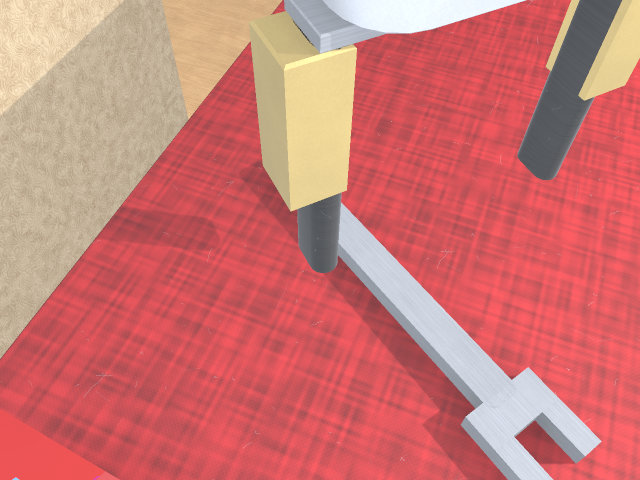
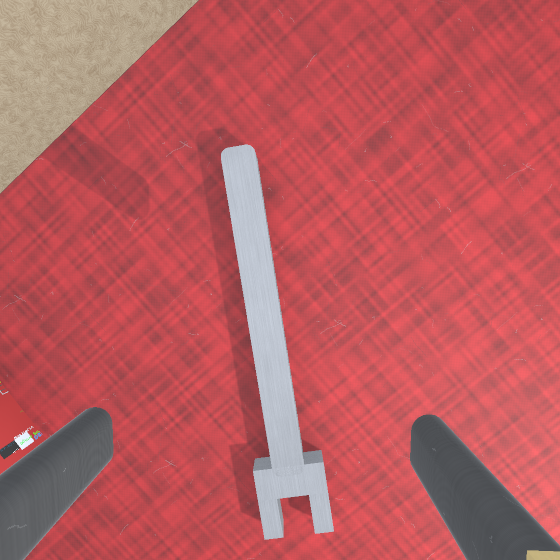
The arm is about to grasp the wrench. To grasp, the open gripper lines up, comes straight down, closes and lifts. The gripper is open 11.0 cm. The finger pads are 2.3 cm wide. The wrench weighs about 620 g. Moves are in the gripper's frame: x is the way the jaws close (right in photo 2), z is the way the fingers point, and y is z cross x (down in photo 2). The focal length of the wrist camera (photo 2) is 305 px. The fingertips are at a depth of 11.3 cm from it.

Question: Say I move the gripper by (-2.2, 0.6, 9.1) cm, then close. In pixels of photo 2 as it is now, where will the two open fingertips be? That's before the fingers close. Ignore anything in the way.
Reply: (158, 365) and (322, 368)

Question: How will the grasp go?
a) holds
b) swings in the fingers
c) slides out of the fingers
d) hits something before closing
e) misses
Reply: a
